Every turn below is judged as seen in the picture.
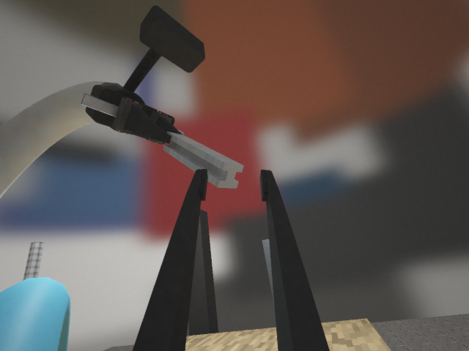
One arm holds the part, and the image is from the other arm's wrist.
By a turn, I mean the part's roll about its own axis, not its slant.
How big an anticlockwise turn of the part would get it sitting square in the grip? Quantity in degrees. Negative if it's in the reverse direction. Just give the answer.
-8
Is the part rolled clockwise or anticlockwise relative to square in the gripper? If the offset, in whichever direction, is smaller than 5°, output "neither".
Anticlockwise
